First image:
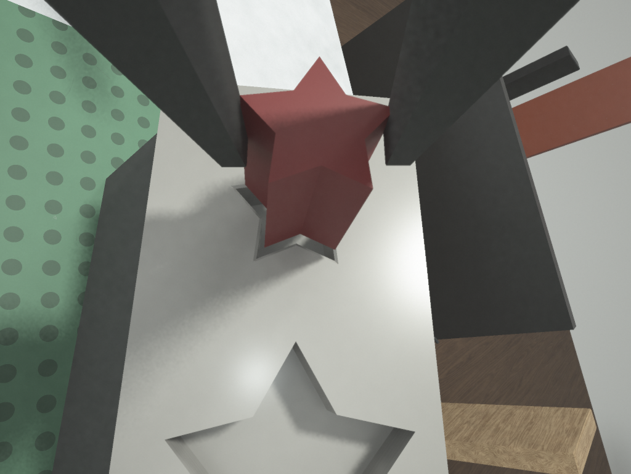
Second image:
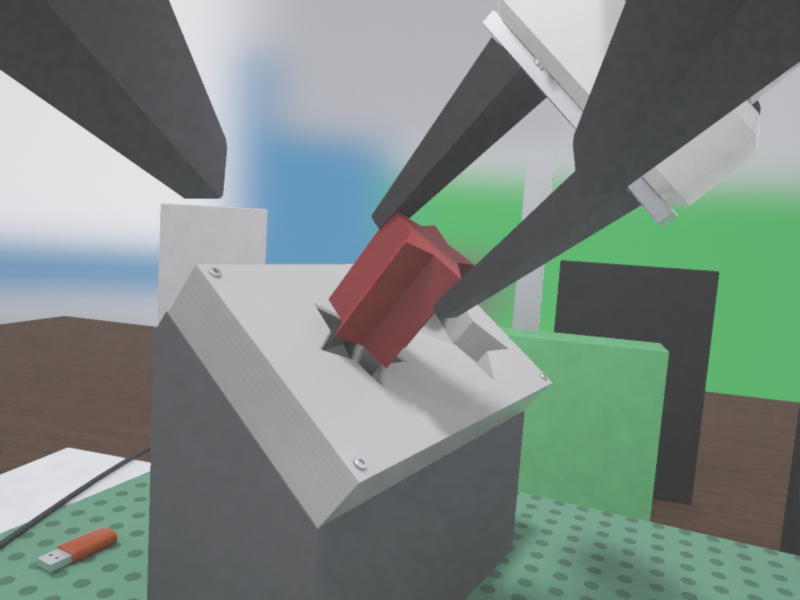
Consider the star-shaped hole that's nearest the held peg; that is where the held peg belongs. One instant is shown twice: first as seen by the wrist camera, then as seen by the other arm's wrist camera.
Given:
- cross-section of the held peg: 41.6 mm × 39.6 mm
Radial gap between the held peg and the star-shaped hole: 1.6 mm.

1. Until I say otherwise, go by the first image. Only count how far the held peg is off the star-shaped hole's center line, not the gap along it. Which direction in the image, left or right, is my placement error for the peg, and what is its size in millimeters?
Right, 0.9 mm
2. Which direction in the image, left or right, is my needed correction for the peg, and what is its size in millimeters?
Left, 0.9 mm
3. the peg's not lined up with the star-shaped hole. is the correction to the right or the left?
to the left
